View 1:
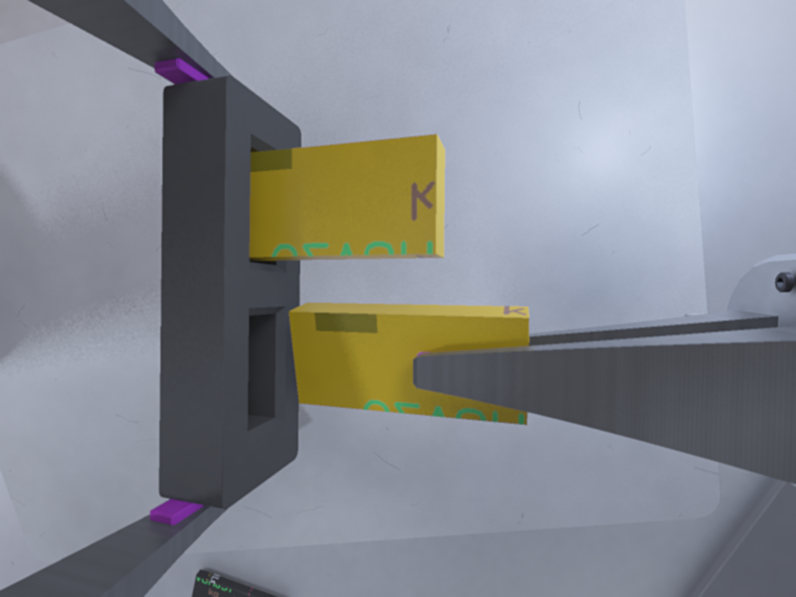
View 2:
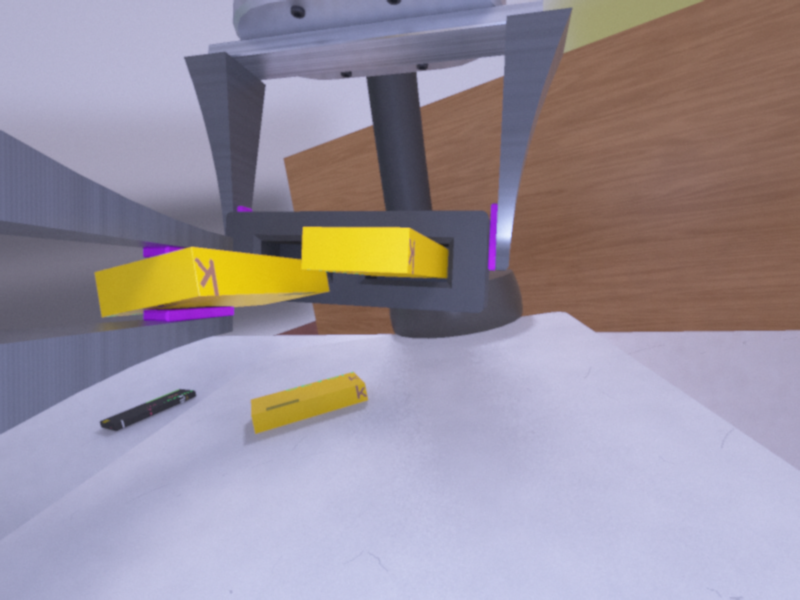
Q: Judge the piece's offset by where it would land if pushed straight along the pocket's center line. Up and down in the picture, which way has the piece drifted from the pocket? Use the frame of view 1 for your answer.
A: Up
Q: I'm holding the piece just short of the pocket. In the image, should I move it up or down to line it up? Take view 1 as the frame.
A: down
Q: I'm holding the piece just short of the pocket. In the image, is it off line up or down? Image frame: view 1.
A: up
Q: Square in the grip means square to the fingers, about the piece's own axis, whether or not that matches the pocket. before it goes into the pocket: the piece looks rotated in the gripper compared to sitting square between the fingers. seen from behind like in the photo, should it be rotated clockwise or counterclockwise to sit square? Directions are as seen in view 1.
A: clockwise
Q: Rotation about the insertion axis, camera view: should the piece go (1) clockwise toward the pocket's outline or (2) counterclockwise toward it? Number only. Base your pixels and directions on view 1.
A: 1
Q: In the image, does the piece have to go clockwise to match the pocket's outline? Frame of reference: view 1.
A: Yes.
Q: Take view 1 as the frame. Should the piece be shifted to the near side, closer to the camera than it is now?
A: Yes
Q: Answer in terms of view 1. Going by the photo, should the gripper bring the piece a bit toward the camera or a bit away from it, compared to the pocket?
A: A bit toward the camera, 8.5 mm.
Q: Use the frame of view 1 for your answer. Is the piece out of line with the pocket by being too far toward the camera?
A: No
